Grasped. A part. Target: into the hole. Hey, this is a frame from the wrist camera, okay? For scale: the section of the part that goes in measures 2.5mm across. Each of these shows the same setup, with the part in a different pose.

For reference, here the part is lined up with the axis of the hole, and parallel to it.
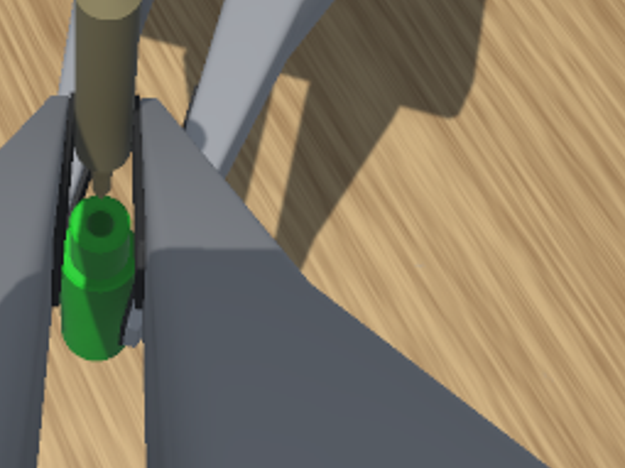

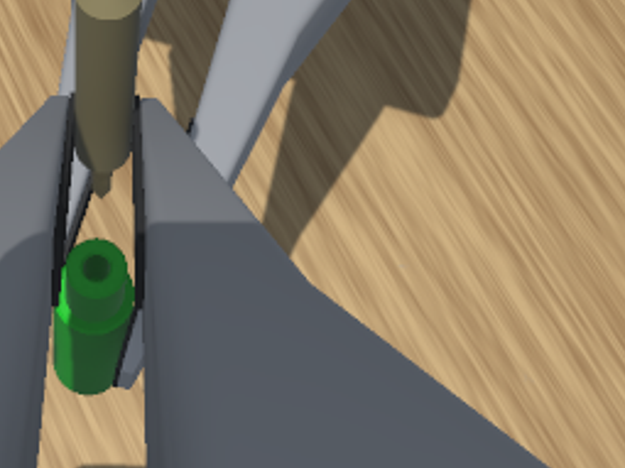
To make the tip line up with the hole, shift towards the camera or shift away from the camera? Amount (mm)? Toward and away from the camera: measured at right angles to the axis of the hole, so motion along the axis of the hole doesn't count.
Towards, 5.7 mm
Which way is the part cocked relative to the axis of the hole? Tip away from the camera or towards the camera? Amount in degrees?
Towards, 1°

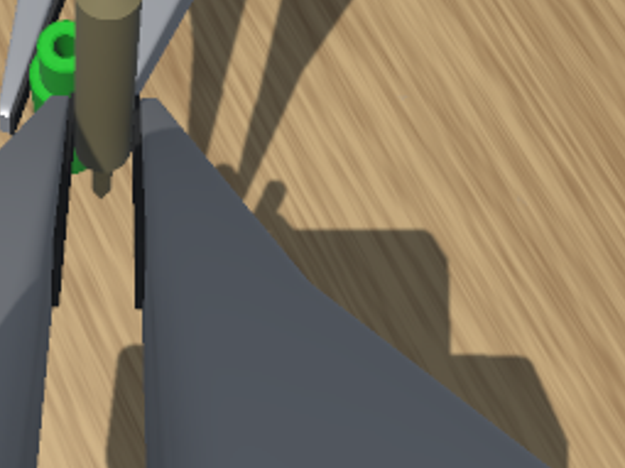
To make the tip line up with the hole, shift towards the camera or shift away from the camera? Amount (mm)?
Away, 25.2 mm
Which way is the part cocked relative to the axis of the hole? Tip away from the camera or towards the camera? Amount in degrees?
Towards, 6°

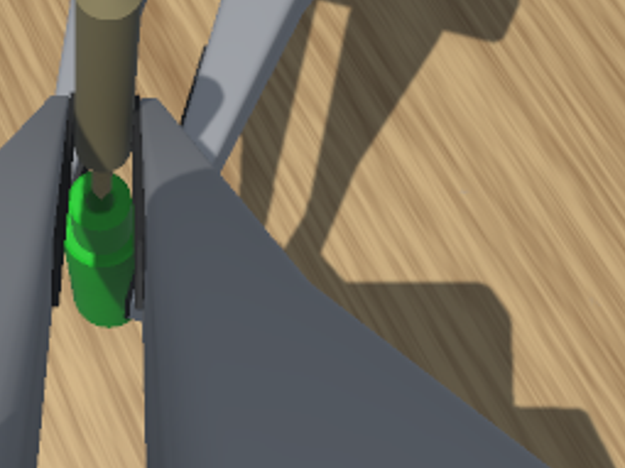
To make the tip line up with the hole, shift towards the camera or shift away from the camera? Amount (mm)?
Away, 0.2 mm
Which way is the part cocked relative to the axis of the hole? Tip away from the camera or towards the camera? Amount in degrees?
Towards, 3°

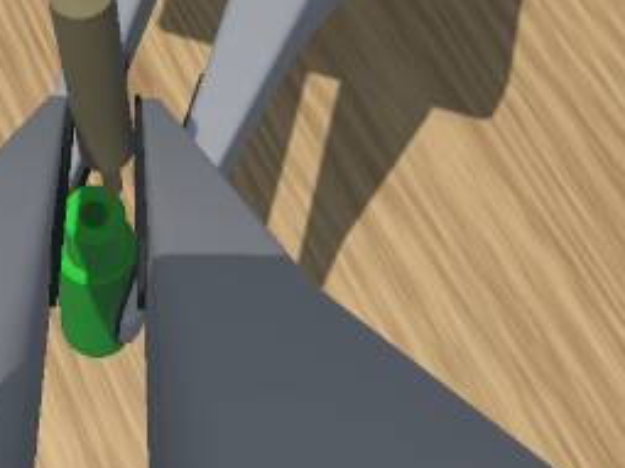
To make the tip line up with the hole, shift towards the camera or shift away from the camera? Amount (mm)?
Towards, 1.1 mm
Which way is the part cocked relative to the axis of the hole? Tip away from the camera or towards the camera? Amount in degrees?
0°

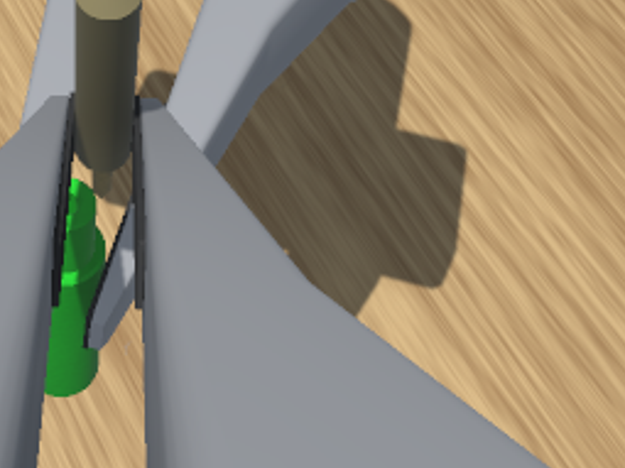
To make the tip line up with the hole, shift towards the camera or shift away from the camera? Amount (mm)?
0.0 mm
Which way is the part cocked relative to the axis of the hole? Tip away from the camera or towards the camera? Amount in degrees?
Away, 11°

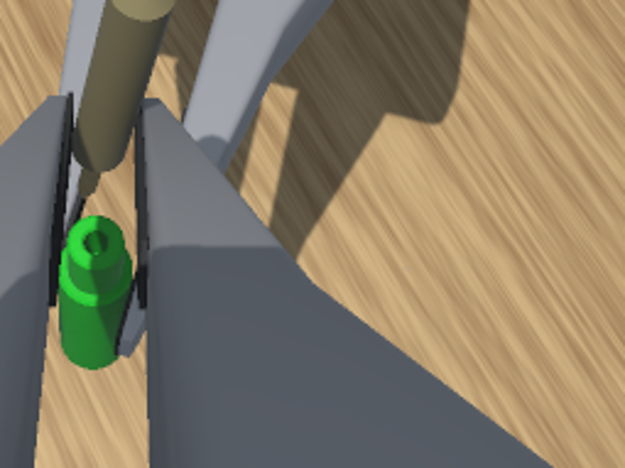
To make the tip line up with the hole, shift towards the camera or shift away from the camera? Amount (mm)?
Away, 2.9 mm
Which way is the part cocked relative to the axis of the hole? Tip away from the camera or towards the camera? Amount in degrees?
0°

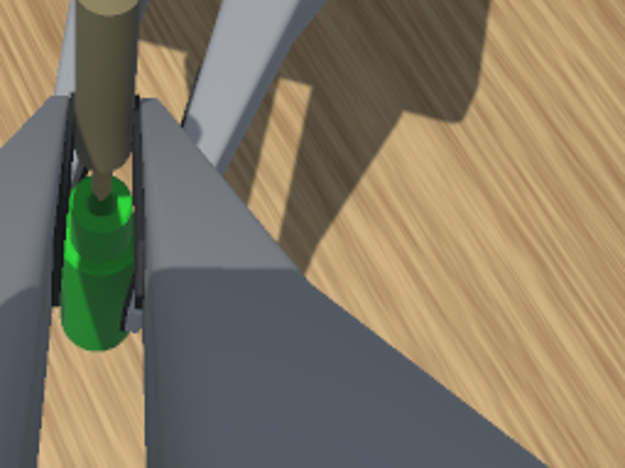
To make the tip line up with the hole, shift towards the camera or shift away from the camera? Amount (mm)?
Away, 0.1 mm
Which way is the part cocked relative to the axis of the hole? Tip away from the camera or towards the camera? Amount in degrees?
0°
